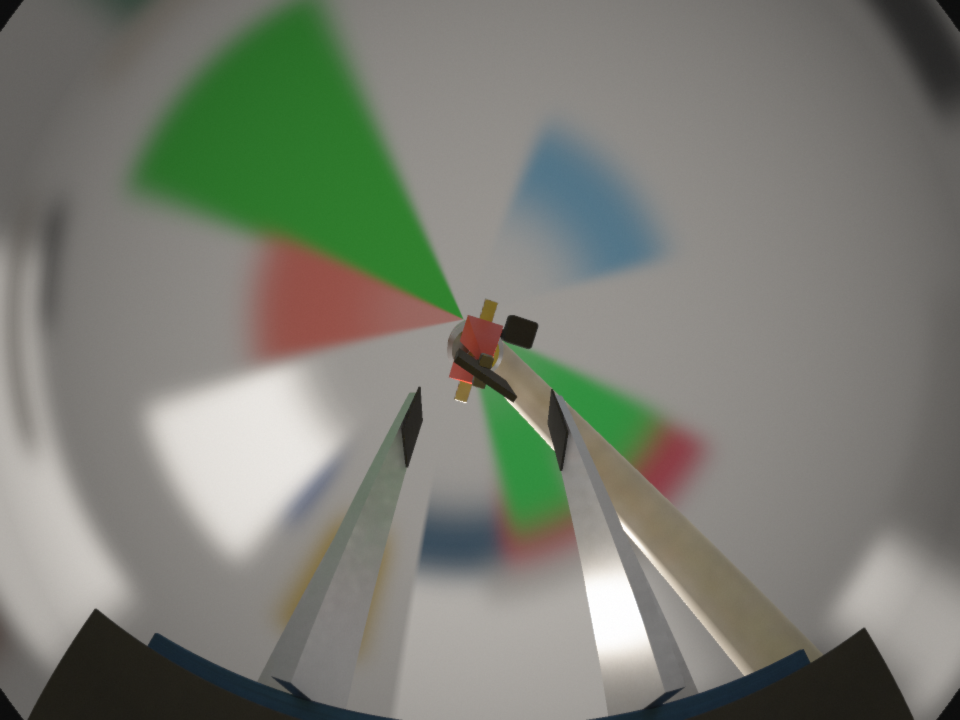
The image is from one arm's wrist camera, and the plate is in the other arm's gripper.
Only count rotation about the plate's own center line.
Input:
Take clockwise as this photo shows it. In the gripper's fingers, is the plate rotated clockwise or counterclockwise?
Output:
clockwise
